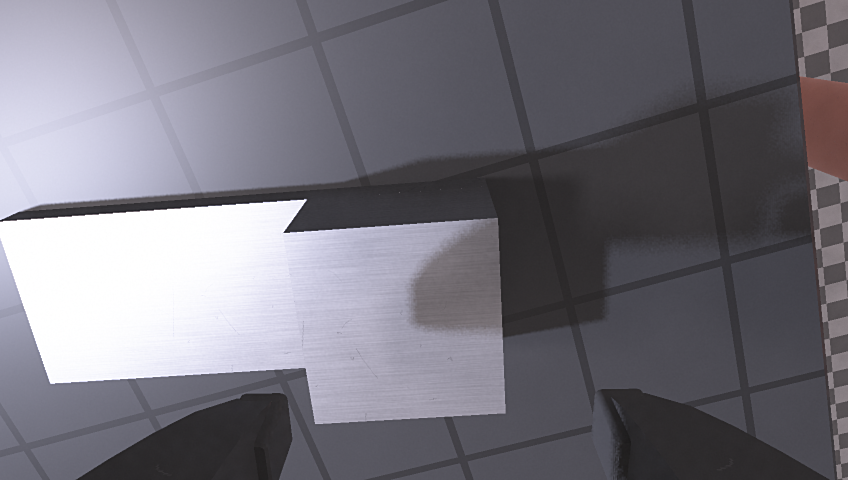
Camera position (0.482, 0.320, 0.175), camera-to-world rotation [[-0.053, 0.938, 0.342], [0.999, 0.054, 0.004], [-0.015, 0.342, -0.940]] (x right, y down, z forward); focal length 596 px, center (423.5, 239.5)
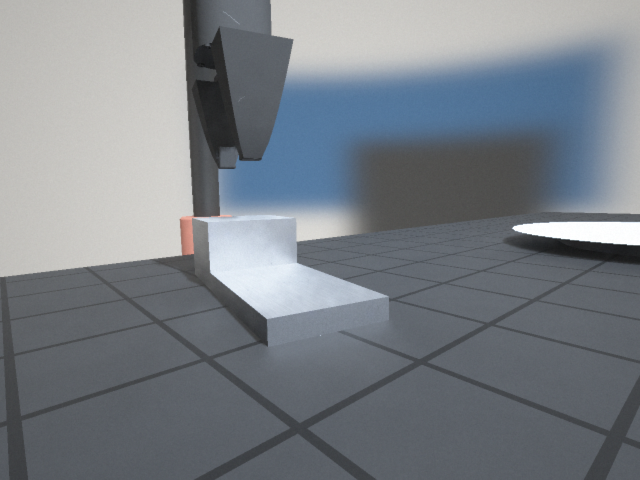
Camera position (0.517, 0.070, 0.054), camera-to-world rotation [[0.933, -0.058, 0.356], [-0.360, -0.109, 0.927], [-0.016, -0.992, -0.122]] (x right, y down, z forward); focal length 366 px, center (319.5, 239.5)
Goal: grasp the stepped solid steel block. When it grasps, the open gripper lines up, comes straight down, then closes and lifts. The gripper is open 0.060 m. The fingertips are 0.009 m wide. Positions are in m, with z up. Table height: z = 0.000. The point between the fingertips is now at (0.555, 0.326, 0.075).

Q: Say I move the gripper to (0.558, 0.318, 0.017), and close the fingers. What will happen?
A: It's held firmly, and lifts cleanly.

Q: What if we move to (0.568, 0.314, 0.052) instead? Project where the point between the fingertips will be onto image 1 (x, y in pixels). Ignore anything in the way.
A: (387, 397)

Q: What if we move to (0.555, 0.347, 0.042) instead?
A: (525, 339)

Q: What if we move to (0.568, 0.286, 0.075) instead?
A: (244, 455)

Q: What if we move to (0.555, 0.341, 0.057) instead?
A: (506, 371)

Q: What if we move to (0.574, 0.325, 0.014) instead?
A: (432, 343)

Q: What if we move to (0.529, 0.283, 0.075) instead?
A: (219, 285)

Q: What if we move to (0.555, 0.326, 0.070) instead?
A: (440, 401)
